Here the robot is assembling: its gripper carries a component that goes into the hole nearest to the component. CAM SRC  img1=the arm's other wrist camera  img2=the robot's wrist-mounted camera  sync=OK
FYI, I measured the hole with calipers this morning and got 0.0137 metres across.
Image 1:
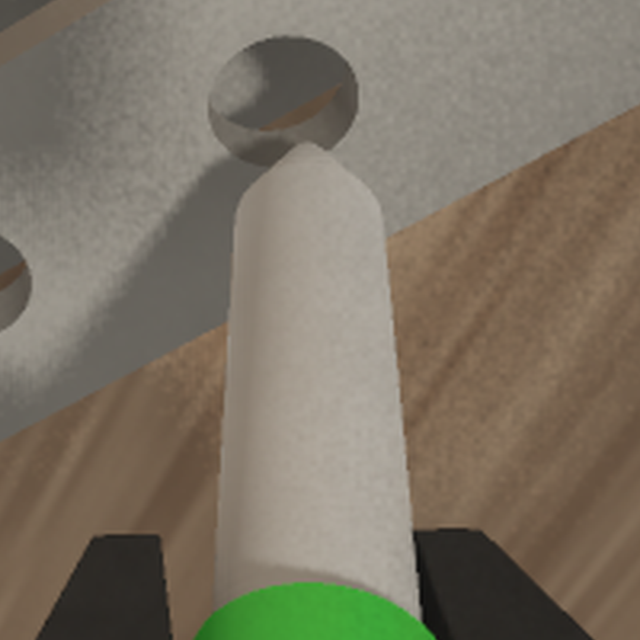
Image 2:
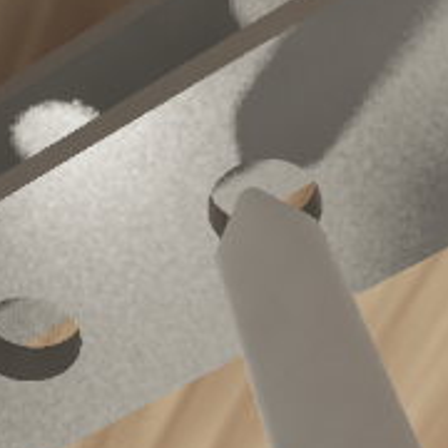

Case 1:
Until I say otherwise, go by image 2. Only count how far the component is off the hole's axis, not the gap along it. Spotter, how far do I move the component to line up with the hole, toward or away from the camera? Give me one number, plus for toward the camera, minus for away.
-3.8 mm
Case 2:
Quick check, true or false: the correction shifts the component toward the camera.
False
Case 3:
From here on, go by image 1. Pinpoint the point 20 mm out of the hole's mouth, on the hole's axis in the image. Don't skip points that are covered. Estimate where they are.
(322, 229)
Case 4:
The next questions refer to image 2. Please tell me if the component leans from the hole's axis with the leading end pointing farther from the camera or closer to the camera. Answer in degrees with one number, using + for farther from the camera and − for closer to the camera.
-1
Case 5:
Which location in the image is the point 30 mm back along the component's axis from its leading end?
(316, 374)
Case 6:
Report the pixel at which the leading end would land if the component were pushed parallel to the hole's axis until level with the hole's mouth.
(249, 182)
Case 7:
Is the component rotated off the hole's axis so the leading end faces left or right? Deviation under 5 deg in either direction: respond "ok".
left
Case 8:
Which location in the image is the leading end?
(250, 198)
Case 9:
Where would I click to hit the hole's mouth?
(265, 208)
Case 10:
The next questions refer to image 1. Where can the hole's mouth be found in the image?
(283, 103)
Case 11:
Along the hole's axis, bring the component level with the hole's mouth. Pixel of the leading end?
(301, 137)
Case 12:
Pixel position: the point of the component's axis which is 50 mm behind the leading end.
(315, 586)
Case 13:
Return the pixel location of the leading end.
(307, 157)
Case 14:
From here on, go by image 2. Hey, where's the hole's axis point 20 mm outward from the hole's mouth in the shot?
(275, 315)
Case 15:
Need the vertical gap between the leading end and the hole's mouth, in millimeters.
3.4 mm
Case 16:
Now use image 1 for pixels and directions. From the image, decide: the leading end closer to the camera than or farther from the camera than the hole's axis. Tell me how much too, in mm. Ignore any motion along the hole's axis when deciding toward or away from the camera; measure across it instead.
farther, 4.0 mm
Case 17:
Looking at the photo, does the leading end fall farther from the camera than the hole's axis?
yes
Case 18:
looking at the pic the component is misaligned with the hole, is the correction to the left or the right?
to the left
